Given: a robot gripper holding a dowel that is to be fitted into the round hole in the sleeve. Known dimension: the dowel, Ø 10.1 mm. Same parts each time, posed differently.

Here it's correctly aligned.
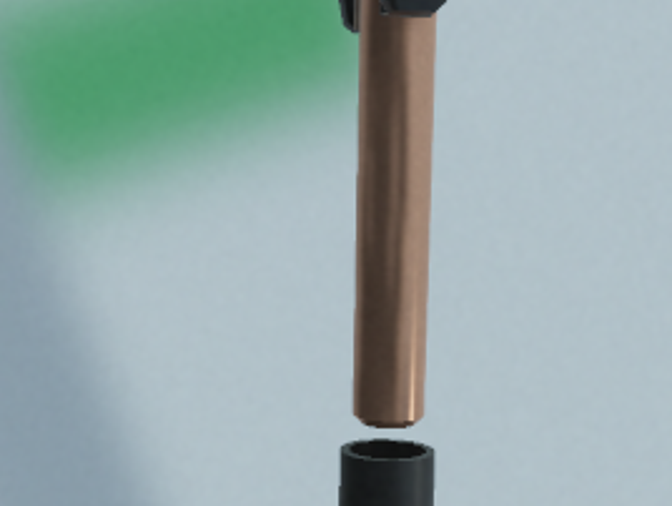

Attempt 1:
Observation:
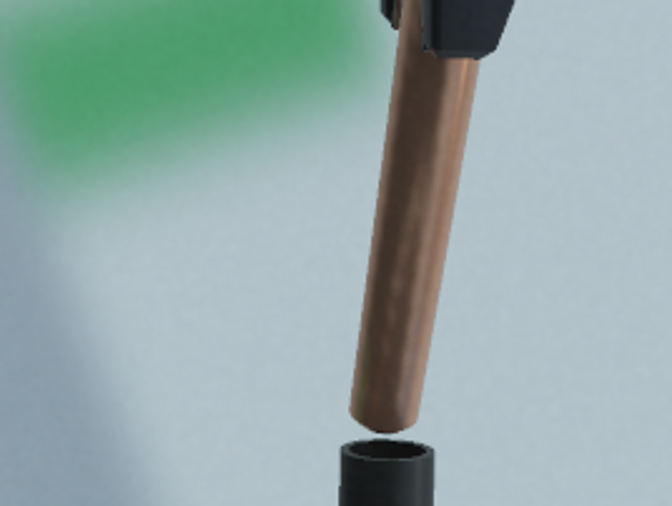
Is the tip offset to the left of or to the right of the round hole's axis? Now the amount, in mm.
left, 0.8 mm

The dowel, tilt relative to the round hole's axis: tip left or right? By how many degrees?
left, 6°

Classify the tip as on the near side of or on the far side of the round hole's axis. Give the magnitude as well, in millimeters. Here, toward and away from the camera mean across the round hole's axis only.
far side, 4.7 mm

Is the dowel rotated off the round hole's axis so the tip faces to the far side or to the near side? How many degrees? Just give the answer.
far side, 20°
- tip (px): (382, 419)
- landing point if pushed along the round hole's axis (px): (381, 441)

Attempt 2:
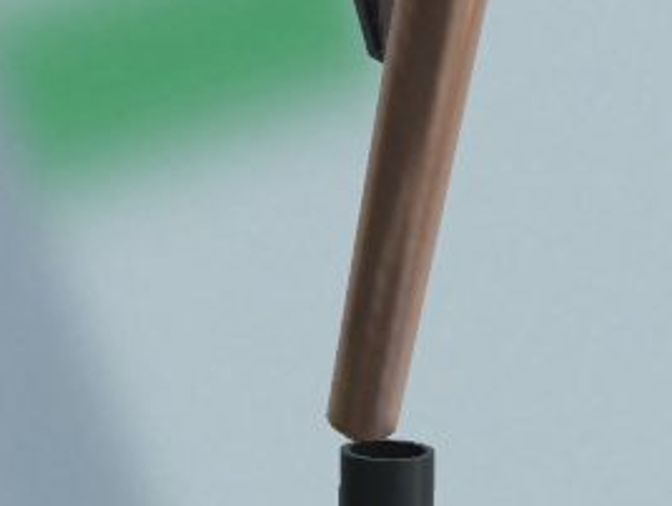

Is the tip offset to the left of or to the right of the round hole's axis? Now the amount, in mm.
left, 3.8 mm

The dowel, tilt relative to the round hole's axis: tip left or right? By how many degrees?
left, 8°

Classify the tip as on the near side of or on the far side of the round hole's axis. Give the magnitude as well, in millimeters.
near side, 1.0 mm

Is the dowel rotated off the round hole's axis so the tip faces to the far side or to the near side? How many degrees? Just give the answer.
far side, 22°
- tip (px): (360, 426)
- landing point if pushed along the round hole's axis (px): (360, 450)

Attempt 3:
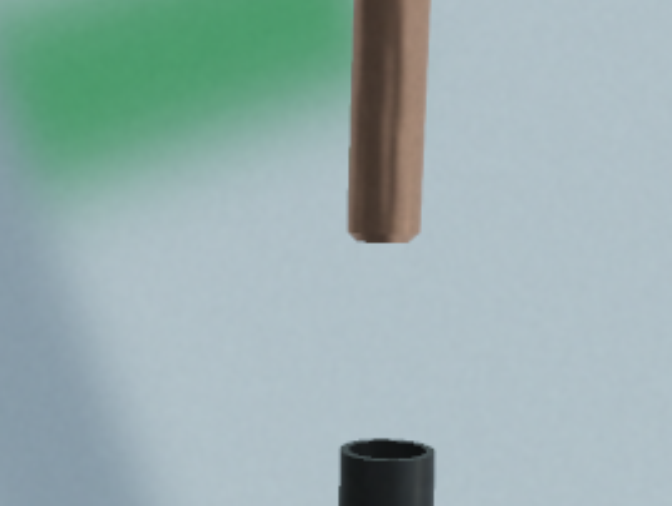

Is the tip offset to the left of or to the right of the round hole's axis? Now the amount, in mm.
left, 1.3 mm

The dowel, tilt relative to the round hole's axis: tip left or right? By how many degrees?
left, 1°

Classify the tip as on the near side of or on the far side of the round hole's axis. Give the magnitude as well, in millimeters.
far side, 1.0 mm

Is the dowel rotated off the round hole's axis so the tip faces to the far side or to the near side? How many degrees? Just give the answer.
far side, 3°
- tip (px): (383, 240)
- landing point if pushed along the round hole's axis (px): (378, 447)

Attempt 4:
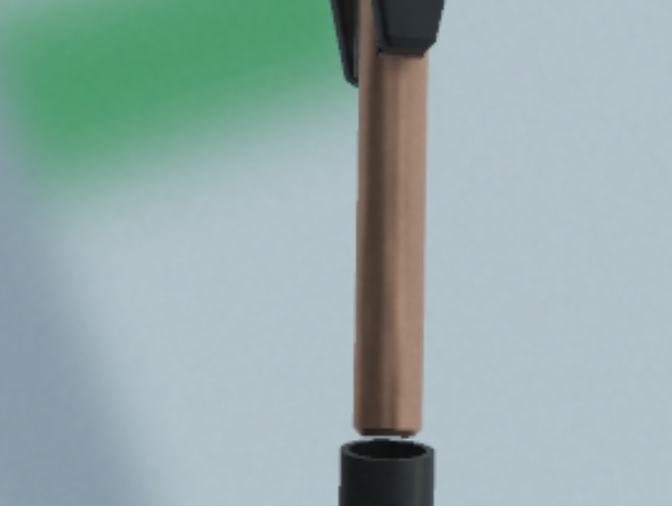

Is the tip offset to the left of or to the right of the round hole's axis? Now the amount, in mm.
left, 0.1 mm

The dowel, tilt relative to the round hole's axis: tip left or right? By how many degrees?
0°

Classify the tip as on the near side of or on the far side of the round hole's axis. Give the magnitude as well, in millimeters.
far side, 4.1 mm

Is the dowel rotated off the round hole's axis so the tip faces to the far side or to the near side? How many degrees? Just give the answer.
near side, 12°
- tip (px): (387, 436)
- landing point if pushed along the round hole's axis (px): (387, 442)
